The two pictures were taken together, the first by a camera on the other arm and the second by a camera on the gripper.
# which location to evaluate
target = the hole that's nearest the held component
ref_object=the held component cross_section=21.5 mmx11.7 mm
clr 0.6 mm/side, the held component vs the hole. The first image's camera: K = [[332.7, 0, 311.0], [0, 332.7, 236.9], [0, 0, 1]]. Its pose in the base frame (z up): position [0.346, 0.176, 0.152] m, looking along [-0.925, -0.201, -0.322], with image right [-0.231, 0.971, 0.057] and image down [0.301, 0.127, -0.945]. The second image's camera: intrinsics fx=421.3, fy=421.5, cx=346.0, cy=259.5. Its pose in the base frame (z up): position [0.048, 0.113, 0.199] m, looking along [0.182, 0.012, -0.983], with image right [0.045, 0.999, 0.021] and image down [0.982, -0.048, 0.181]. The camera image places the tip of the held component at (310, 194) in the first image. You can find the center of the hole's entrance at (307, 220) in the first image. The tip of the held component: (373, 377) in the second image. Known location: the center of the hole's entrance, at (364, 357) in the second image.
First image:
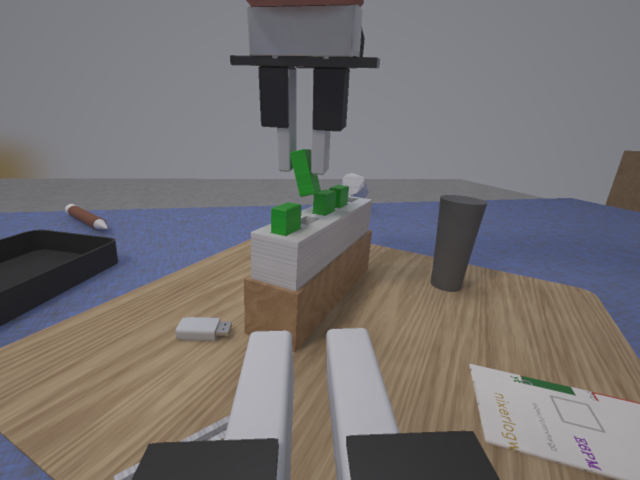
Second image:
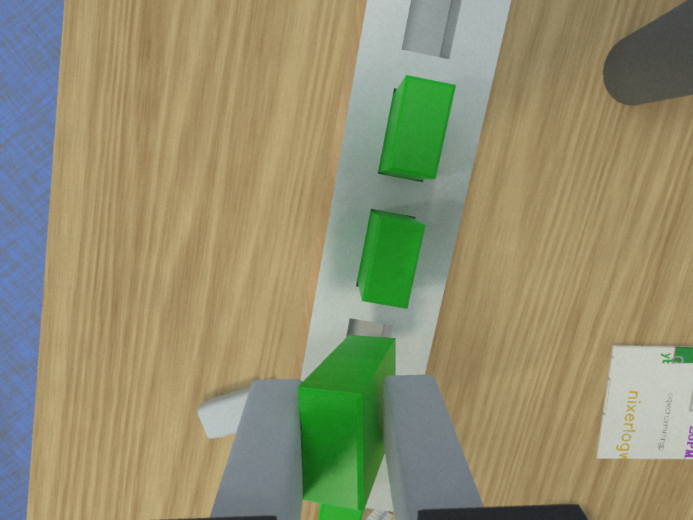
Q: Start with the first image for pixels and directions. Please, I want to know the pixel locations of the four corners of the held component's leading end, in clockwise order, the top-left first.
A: (301, 197), (308, 194), (319, 191), (313, 194)
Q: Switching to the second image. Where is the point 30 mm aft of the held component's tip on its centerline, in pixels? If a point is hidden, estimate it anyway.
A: (335, 439)
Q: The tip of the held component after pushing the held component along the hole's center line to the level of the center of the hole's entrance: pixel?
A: (367, 346)
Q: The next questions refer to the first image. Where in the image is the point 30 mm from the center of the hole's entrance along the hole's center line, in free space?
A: (309, 182)
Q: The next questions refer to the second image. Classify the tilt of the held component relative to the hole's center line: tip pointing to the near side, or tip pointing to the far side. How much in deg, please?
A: Far side, 6°
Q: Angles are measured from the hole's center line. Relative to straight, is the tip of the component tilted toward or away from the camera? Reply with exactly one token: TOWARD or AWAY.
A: AWAY
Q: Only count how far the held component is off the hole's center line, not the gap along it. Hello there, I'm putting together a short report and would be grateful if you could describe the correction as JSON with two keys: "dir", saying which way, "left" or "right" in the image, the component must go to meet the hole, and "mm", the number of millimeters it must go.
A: {"dir": "left", "mm": 1.5}
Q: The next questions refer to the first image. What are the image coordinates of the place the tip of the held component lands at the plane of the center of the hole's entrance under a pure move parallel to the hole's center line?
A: (309, 219)
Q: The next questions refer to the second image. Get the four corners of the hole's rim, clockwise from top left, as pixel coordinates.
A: (349, 318), (392, 325), (377, 395), (336, 389)
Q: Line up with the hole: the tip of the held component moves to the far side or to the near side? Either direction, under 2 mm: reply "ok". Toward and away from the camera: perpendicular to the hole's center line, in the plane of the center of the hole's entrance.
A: Far side
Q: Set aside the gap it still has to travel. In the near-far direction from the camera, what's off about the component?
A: It's too near the camera.
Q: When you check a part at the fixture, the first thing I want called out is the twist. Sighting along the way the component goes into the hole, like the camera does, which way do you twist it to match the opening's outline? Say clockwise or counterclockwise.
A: clockwise
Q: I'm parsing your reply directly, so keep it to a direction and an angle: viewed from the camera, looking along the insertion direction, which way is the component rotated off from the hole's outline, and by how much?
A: counterclockwise 12°
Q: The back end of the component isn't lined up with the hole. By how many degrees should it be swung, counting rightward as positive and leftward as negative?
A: +17°
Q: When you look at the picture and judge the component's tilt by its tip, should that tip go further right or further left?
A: The tip should go further left.
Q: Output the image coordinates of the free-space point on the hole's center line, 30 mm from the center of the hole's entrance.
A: (372, 411)
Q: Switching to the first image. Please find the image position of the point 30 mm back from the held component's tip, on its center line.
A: (302, 155)
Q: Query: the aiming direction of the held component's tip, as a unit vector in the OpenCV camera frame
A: [0.22, 0.96, 0.18]
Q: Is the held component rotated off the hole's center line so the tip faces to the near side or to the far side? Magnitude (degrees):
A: Near side, 8°
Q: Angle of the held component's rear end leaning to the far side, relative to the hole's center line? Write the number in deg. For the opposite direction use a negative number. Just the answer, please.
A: 8
